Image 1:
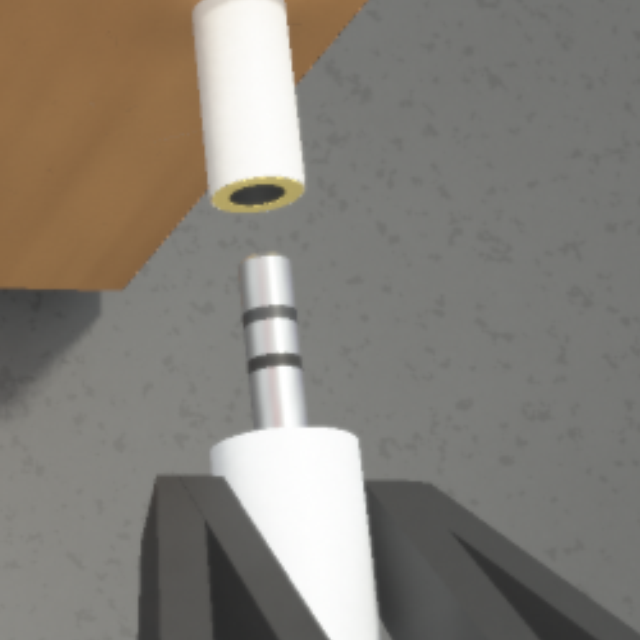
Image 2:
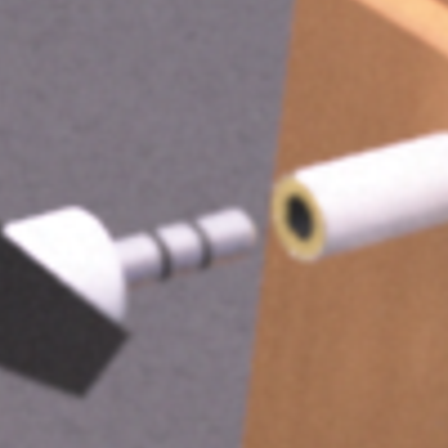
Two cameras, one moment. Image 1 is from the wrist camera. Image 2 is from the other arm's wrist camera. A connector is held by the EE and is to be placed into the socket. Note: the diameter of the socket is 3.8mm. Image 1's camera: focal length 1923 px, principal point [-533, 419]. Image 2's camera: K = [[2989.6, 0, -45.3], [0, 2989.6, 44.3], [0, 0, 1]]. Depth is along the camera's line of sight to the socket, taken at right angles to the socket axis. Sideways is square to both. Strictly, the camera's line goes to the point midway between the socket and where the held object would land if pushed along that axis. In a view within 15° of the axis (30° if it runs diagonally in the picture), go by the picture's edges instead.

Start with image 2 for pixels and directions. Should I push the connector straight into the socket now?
Yes. It's lined up and straight, so slide it straight in.

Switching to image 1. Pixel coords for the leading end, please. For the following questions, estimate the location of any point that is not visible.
[263, 258]

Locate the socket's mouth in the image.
[257, 194]

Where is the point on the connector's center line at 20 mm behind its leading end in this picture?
[292, 532]

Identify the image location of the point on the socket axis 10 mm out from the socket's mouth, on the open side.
[270, 325]

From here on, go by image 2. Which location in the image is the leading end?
[245, 232]

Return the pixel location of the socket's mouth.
[299, 218]

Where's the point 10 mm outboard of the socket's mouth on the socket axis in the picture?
[188, 248]

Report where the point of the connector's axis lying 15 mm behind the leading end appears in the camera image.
[73, 279]

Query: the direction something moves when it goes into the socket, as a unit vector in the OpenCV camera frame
[0.85, -0.19, 0.49]

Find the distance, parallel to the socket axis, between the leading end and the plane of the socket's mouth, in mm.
4.9 mm

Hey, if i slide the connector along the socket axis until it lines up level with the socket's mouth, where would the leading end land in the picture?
[299, 217]

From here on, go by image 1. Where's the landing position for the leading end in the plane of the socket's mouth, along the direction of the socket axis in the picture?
[256, 194]
